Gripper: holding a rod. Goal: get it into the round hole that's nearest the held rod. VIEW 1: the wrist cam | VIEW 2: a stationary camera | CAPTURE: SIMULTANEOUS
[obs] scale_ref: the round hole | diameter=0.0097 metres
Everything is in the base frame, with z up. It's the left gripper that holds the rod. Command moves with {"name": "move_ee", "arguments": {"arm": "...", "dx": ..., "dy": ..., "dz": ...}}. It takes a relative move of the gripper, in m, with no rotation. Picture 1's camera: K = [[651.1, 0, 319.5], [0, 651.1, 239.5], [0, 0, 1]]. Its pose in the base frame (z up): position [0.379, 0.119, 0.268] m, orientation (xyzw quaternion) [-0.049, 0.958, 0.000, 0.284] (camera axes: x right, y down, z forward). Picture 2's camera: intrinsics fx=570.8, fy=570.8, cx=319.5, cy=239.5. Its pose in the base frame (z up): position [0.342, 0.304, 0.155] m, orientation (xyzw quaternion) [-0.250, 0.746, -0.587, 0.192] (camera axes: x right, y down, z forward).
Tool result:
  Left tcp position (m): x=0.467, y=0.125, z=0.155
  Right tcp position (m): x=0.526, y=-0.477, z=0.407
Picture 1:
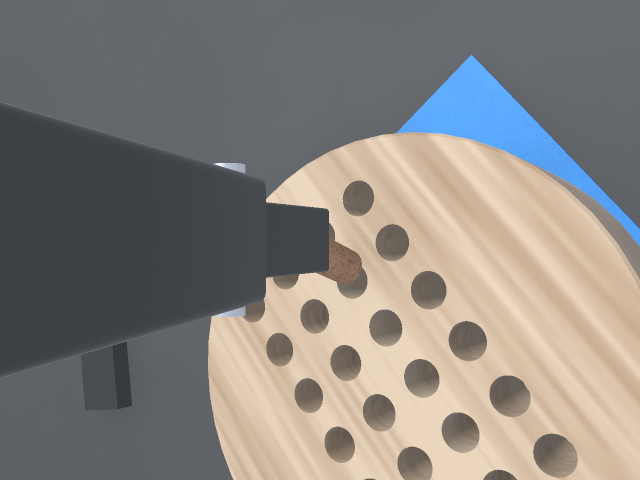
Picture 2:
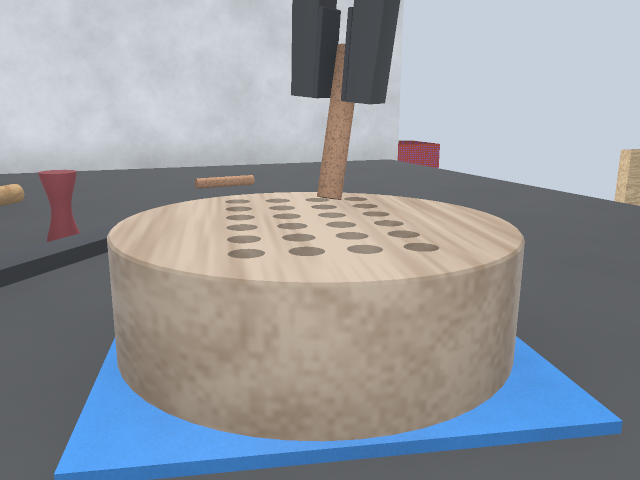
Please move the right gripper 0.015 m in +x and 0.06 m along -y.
{"name": "move_ee", "arguments": {"arm": "right", "dx": 0.015, "dy": -0.060, "dz": 0.000}}
